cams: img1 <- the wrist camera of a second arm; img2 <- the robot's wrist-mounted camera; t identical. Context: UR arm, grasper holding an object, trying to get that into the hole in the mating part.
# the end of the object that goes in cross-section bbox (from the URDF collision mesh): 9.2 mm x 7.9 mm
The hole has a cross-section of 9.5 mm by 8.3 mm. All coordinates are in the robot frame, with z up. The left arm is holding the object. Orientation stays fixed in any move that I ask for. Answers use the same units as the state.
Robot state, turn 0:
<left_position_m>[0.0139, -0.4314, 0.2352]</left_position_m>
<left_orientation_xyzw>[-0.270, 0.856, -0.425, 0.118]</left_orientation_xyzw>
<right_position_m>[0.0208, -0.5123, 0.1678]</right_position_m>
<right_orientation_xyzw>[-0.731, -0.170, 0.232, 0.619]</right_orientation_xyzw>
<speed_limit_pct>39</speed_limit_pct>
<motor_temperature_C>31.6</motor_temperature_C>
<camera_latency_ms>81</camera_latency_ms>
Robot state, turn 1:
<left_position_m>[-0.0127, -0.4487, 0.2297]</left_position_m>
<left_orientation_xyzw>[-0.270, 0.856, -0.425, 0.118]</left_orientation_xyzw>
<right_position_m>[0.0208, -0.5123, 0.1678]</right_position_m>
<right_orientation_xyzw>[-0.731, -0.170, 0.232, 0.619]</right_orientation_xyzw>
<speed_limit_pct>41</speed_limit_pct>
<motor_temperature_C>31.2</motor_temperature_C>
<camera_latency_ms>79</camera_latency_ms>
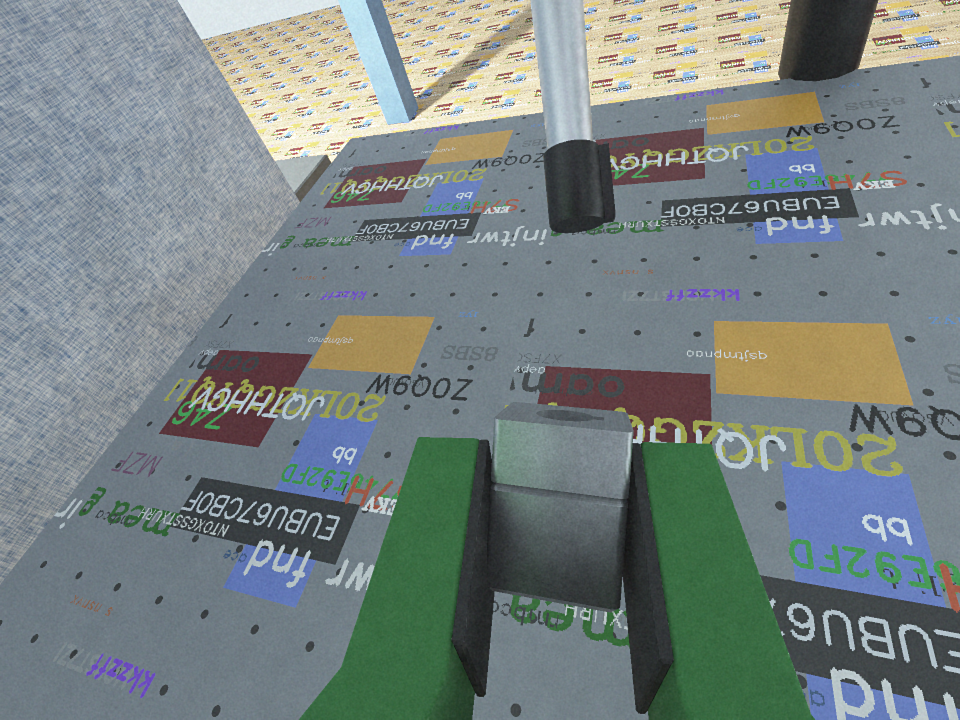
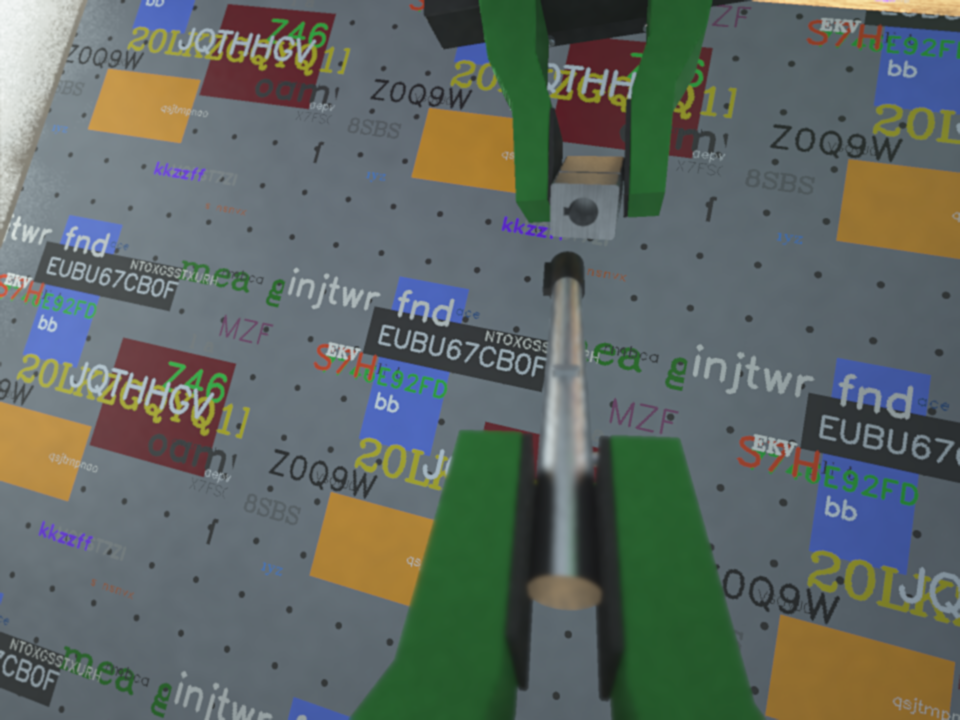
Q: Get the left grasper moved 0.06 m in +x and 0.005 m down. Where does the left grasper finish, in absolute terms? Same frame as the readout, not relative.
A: [0.0473, -0.4487, 0.2247]
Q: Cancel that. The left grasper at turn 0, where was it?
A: [0.0139, -0.4314, 0.2352]
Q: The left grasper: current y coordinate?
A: -0.4487
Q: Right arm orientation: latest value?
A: [-0.731, -0.170, 0.232, 0.619]
